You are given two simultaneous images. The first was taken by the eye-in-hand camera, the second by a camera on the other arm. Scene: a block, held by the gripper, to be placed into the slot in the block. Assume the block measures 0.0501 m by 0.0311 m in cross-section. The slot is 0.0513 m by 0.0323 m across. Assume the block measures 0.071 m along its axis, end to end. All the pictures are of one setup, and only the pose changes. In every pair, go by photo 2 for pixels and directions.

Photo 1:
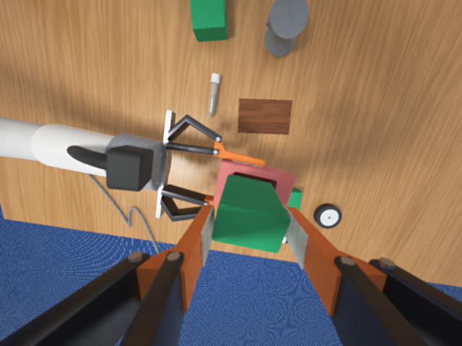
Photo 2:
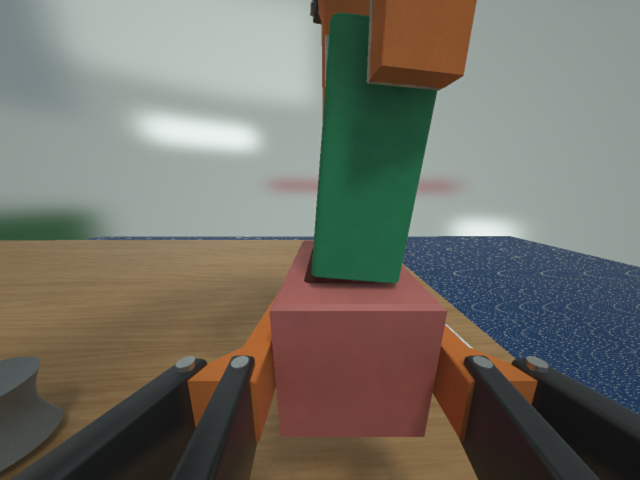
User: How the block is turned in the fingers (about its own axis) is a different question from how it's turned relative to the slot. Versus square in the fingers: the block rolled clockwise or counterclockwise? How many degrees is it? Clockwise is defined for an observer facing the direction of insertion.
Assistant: 11° clockwise
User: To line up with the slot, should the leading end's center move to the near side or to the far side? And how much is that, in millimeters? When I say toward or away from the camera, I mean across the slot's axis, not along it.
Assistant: 5.9 mm to the far side
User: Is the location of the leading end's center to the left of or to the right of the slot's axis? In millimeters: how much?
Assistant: 3.1 mm right
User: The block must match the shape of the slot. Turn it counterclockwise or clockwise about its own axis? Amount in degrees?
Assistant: 0°
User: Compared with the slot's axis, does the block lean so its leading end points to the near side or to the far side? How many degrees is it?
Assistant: 0°

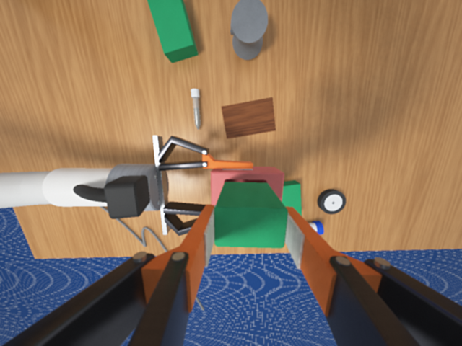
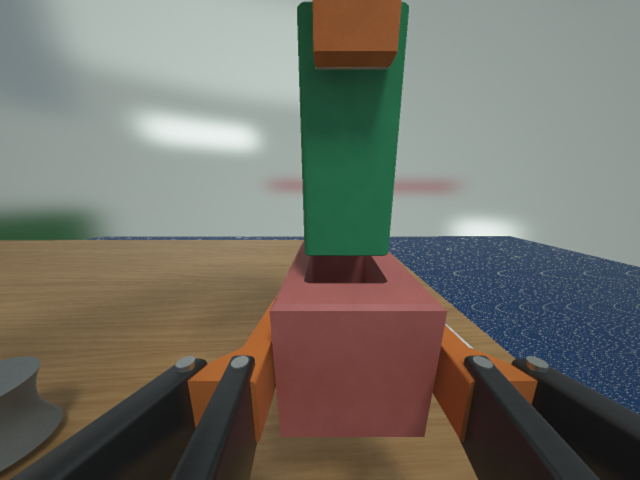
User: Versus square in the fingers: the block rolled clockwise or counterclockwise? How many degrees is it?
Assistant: 0°
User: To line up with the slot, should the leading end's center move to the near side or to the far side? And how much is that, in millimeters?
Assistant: 0.0 mm
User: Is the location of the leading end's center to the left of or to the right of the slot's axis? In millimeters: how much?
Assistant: 0.0 mm
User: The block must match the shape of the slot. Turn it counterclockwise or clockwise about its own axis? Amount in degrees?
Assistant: 0°
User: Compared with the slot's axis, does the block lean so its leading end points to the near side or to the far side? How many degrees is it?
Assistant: 0°

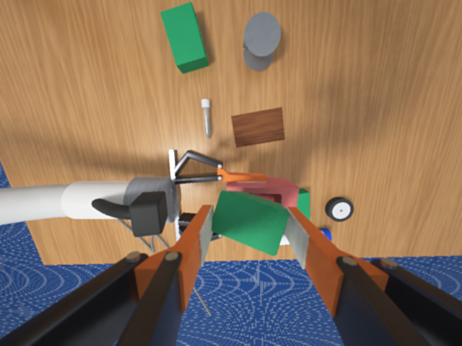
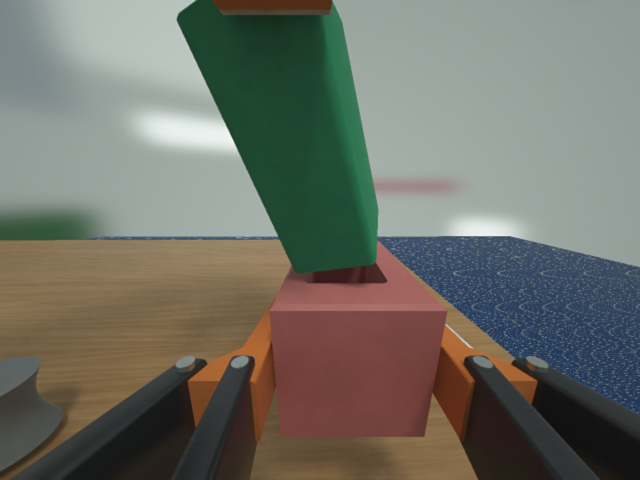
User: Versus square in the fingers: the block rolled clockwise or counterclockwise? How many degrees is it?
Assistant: 17° clockwise
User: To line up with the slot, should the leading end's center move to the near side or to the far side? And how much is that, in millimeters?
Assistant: 5.1 mm to the far side
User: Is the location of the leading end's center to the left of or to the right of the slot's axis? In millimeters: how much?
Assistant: 0.2 mm right
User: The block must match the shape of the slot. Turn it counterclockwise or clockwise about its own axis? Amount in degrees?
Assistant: 15° counterclockwise
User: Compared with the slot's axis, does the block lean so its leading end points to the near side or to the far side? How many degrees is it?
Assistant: 15° to the far side

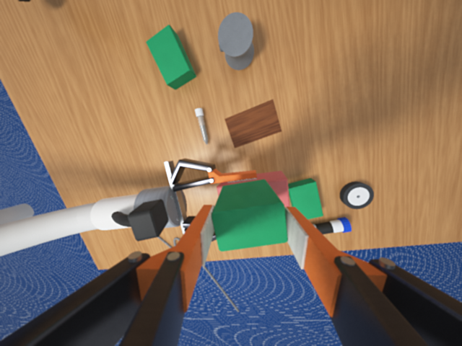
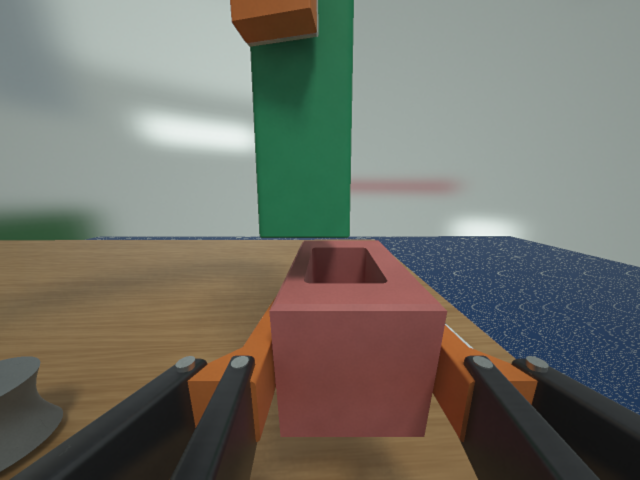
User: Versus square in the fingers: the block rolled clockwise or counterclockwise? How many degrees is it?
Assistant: 11° counterclockwise
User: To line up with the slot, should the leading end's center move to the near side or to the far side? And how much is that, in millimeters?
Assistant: 4.1 mm to the far side
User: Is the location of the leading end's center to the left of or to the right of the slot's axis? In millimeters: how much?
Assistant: 15.2 mm left
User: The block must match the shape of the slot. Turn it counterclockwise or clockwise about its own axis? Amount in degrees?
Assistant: 1° clockwise
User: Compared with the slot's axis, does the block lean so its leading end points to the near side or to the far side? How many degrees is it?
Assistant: 8° to the near side

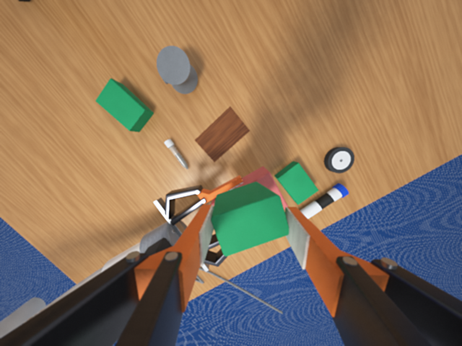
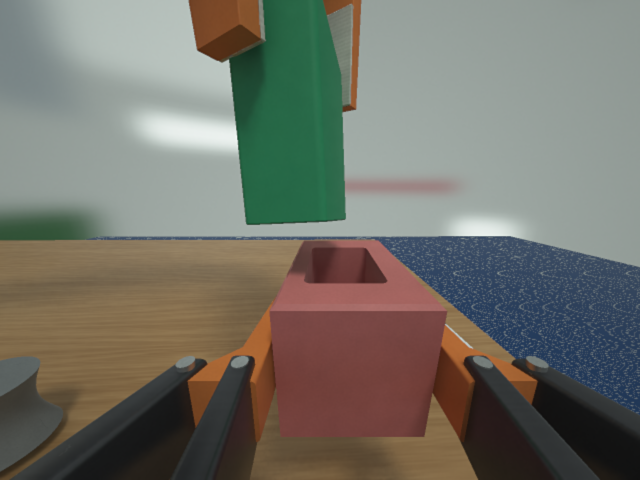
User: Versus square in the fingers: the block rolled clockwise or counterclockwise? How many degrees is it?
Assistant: 19° counterclockwise
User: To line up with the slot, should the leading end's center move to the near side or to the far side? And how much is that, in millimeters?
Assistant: 0.1 mm to the far side
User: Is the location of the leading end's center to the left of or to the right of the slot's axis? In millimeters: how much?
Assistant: 17.1 mm left
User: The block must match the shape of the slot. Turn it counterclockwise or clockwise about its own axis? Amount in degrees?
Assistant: 13° counterclockwise
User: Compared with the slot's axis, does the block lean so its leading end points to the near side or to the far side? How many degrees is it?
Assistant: 8° to the near side

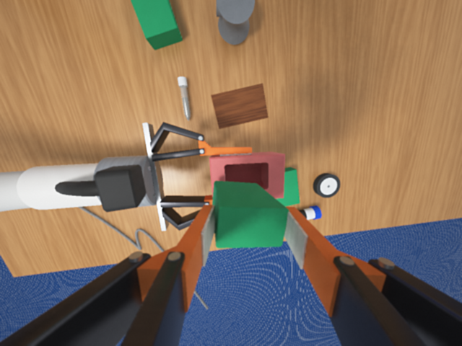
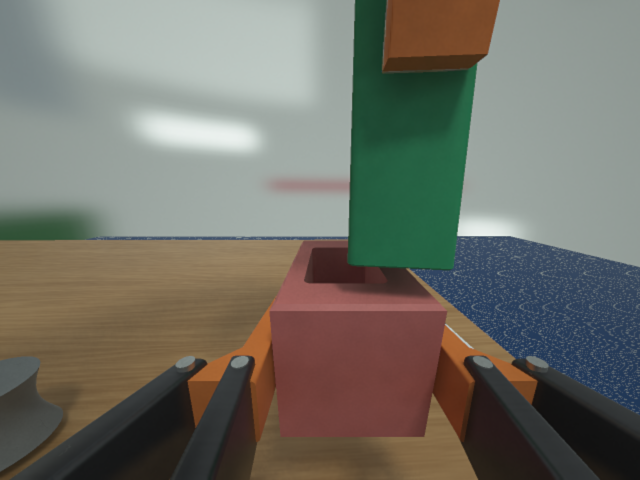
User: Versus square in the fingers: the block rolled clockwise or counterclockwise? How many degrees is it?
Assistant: 5° clockwise
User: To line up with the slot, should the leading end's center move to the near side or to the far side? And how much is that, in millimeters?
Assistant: 11.7 mm to the far side
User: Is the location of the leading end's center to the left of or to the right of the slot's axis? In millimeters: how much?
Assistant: 20.4 mm right
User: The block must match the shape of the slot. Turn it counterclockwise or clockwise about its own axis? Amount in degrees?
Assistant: 9° counterclockwise
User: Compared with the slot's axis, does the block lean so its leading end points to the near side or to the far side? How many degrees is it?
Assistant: 7° to the near side
